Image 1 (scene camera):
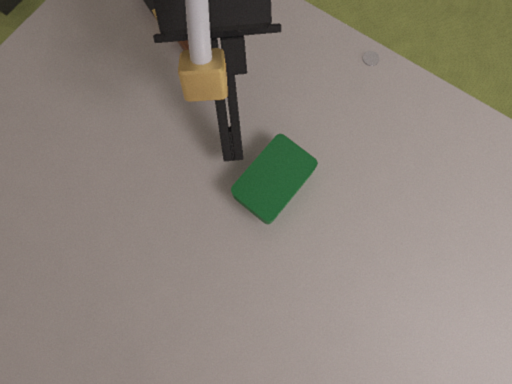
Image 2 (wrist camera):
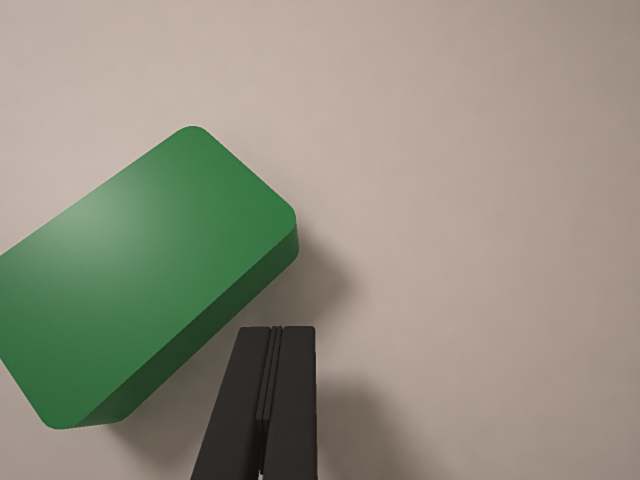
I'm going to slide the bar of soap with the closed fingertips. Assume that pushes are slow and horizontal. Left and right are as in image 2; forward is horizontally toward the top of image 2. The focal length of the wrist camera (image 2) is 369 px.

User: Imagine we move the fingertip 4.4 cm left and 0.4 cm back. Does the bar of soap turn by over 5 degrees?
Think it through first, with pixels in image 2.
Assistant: The push goes from [278, 348] to [114, 364].
In image 2, it goes mostly left.
The center of mass is at [154, 265]. Projected to the push's height, it's at [148, 261].
The push's line passes below the center of mass.
Pushing left, below the center of mass, turns it clockwise.
Answer: Yes.

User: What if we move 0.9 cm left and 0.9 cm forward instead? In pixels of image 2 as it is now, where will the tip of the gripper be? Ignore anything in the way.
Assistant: [246, 316]

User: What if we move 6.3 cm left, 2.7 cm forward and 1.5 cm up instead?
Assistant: [40, 234]

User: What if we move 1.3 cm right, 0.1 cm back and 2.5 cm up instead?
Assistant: [326, 338]

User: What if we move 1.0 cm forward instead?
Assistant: [279, 312]
